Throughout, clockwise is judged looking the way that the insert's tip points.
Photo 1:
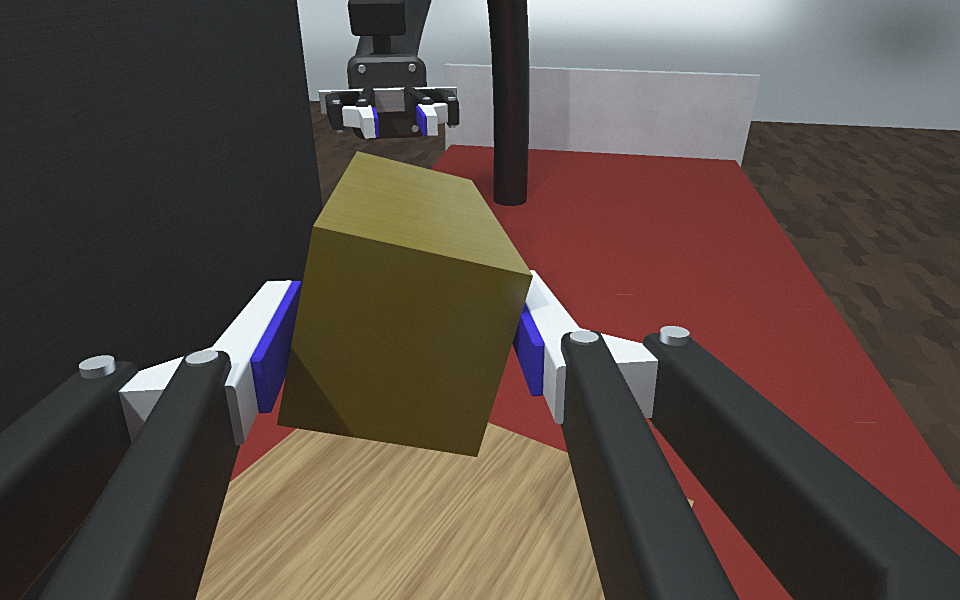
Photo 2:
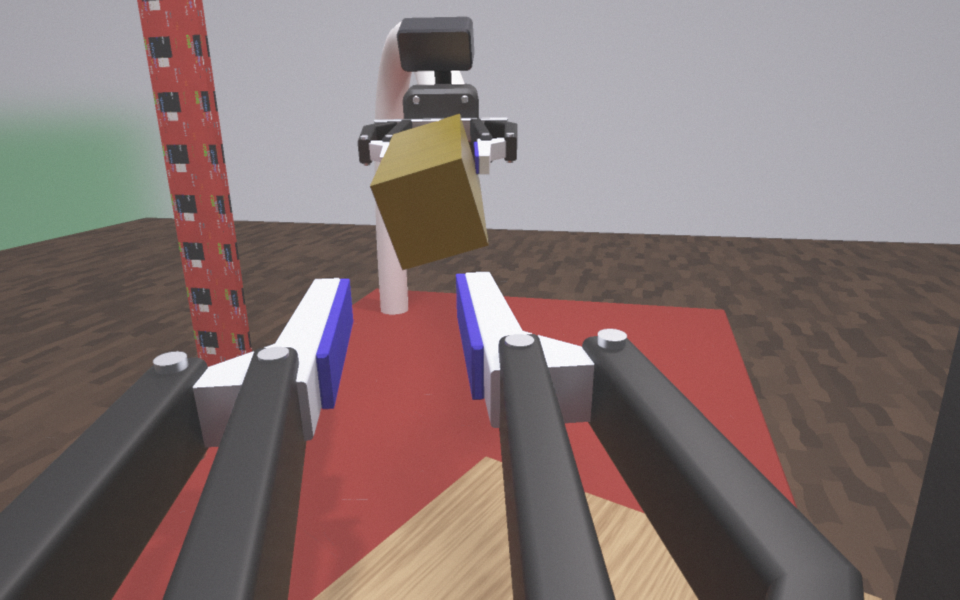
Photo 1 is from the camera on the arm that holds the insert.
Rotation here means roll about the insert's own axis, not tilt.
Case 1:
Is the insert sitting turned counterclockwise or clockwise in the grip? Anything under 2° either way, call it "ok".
Clockwise
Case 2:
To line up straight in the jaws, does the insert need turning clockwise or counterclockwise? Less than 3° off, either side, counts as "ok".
Counterclockwise
